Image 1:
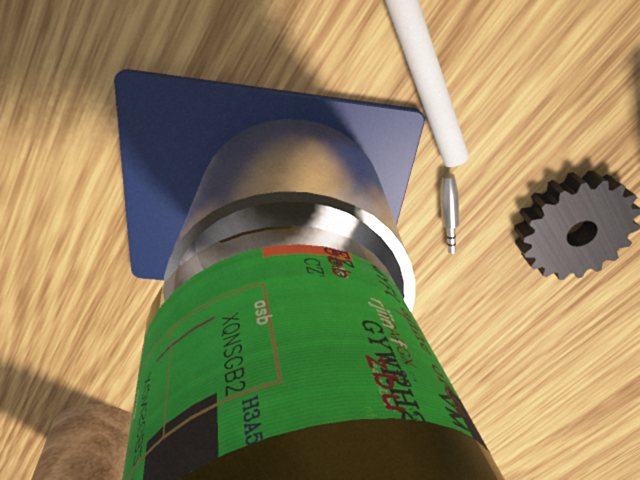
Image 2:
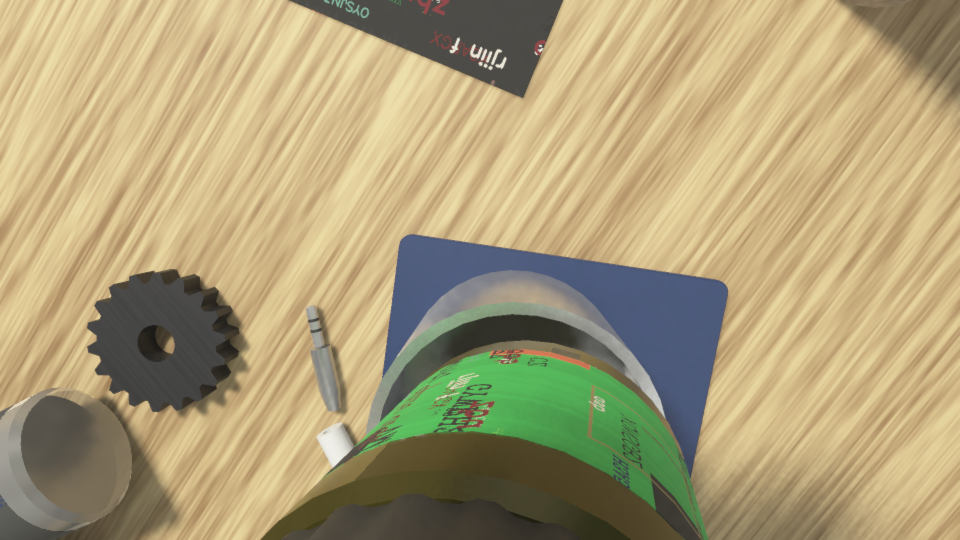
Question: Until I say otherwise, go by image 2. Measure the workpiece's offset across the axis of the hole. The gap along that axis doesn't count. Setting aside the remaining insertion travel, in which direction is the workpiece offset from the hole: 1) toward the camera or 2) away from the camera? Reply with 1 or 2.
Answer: 2
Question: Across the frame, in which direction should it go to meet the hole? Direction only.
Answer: left
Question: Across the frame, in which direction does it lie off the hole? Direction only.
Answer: right
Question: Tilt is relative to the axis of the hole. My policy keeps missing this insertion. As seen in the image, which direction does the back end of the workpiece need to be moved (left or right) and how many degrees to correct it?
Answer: Right, 9 degrees
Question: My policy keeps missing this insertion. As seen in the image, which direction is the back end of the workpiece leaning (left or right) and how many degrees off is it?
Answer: Left, 9 degrees
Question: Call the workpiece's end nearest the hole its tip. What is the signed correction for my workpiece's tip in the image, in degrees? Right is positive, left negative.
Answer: -9°
